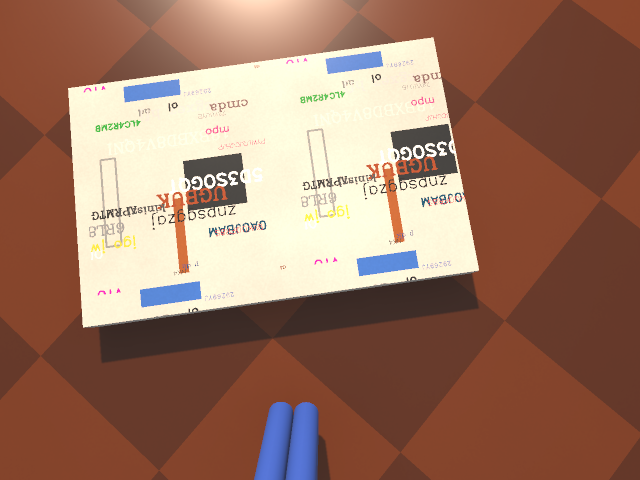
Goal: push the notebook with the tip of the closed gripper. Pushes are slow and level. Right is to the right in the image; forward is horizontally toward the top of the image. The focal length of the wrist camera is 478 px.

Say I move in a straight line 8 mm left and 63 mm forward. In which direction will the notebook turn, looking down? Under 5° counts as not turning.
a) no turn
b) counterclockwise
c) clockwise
a
